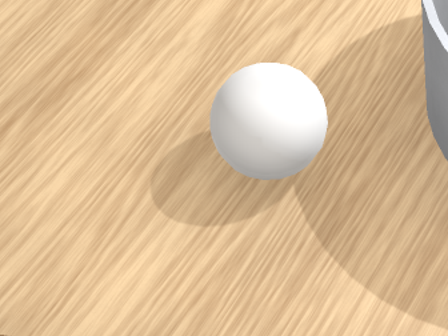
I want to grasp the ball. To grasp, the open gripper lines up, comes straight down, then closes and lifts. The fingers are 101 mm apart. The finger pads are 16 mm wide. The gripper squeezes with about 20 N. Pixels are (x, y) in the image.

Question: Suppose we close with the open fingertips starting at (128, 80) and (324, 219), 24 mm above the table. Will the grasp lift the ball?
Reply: No
